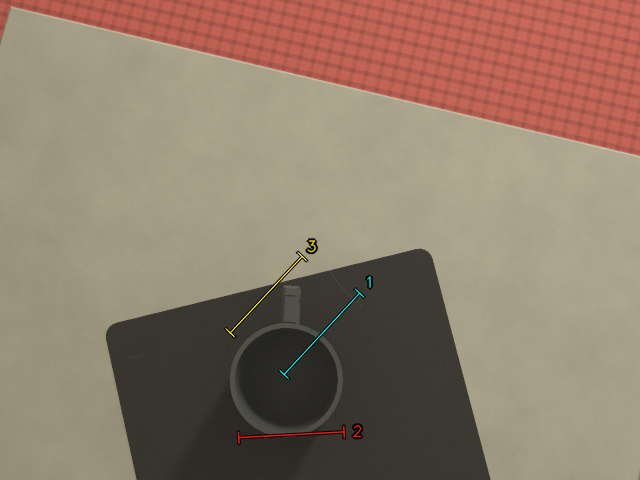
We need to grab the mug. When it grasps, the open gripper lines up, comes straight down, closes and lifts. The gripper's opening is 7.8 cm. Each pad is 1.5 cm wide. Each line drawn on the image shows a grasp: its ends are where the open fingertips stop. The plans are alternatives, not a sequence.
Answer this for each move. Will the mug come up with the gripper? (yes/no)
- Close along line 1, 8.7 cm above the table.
no
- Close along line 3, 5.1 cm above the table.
no
